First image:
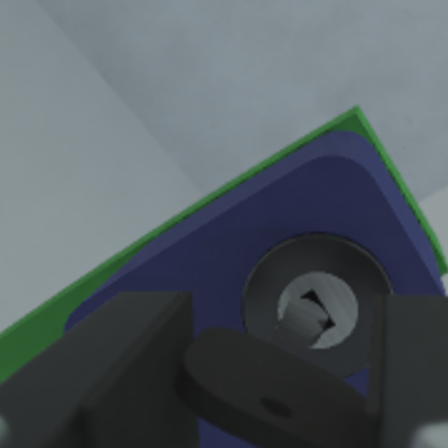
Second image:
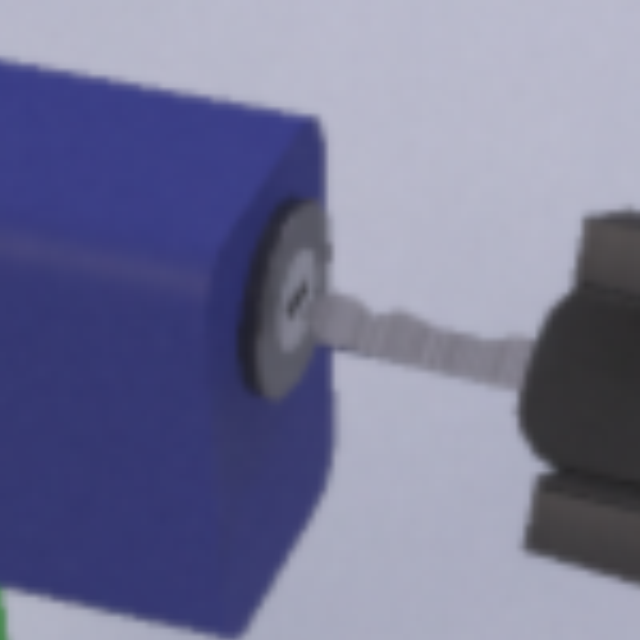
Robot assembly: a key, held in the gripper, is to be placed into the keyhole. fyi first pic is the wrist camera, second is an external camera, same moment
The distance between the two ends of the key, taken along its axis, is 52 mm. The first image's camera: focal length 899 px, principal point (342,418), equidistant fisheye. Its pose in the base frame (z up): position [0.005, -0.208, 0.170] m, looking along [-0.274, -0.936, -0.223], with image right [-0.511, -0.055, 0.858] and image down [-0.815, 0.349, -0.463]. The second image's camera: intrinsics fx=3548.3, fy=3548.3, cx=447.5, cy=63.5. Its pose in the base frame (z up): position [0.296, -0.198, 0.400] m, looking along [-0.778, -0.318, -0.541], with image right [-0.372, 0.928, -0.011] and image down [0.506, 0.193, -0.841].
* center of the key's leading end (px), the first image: (309,307)
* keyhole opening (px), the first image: (318,310)
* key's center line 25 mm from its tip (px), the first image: (292,355)
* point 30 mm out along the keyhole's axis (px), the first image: (304,375)
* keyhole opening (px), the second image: (296,300)
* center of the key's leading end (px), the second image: (306,313)
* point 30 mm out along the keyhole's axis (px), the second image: (531,347)
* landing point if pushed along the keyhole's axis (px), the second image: (292,311)
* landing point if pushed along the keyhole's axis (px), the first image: (310,304)
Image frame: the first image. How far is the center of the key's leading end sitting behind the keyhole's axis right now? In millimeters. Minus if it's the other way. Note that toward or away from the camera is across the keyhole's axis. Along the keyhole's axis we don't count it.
-0.8
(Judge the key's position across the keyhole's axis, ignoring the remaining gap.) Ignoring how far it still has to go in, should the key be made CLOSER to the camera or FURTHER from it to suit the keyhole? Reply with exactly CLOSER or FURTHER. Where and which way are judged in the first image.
FURTHER
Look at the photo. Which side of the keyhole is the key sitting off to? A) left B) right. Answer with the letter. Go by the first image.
A
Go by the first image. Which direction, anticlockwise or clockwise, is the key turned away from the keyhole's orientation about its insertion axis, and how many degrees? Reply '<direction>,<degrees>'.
anticlockwise,33
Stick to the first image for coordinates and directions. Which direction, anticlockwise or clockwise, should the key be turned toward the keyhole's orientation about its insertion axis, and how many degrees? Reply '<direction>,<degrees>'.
clockwise,33
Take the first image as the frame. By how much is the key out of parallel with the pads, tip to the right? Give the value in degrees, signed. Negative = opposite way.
0
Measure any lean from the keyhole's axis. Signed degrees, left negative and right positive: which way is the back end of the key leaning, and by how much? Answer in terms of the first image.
-2°
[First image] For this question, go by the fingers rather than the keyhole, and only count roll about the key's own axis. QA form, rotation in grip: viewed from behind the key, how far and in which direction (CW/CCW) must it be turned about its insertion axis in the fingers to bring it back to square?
26° CCW
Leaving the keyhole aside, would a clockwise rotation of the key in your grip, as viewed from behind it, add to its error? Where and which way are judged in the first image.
Yes
